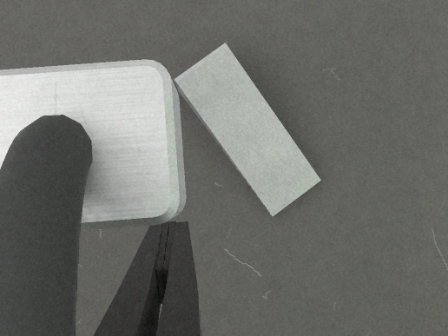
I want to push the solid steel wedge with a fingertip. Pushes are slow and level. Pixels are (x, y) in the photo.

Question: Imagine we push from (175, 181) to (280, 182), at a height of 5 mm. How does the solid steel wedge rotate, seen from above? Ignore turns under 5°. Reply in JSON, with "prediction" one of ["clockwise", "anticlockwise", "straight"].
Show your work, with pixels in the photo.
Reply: In the photo, it goes mostly right.
The center of mass is at (236, 115).
The push's line passes below the center of mass.
Pushing right, below the center of mass, turns it counterclockwise.
Answer: {"prediction": "anticlockwise"}
